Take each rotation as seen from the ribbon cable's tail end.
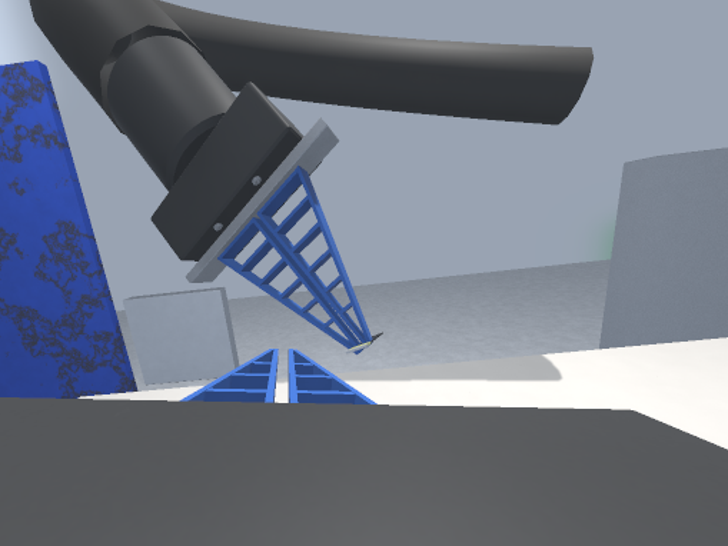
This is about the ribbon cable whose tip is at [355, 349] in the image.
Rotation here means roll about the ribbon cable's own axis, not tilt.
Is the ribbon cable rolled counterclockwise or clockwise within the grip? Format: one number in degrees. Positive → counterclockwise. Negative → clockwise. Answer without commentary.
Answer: 17
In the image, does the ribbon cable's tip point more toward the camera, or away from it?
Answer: Toward
